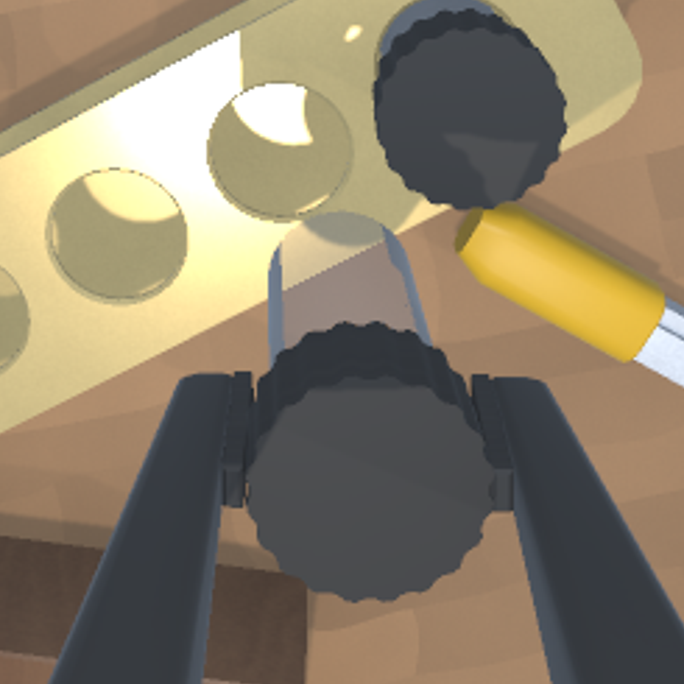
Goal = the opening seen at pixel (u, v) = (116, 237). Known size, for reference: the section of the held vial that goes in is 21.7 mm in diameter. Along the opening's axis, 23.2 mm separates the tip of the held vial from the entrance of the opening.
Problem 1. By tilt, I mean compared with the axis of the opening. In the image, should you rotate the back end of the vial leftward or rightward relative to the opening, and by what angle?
Leftward, 3°
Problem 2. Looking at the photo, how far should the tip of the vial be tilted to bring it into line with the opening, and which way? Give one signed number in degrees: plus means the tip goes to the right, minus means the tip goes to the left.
3°
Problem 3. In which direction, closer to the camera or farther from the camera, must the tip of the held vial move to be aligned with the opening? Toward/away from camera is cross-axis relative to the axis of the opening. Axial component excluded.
farther
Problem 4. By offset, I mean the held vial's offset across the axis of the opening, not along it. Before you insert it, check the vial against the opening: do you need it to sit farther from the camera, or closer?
Farther
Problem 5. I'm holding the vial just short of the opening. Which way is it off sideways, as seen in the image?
Right.
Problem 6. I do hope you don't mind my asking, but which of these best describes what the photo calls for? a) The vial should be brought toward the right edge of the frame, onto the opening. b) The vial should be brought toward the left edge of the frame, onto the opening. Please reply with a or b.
b
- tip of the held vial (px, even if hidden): (339, 276)
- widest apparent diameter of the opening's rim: 136 px
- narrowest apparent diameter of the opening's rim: 127 px
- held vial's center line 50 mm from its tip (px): (366, 470)
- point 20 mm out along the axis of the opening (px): (95, 288)
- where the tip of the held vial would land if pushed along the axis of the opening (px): (337, 217)
